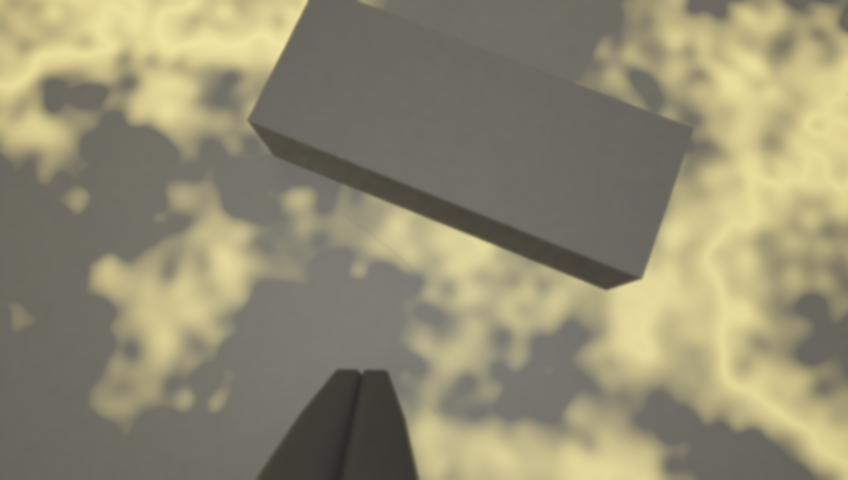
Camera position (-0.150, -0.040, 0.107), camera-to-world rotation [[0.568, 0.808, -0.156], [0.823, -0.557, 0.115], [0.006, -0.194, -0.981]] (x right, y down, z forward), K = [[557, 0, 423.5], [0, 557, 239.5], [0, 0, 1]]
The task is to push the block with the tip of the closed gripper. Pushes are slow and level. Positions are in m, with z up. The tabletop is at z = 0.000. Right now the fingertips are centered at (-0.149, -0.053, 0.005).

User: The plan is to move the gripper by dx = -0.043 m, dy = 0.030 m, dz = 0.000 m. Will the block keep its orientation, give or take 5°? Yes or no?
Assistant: No
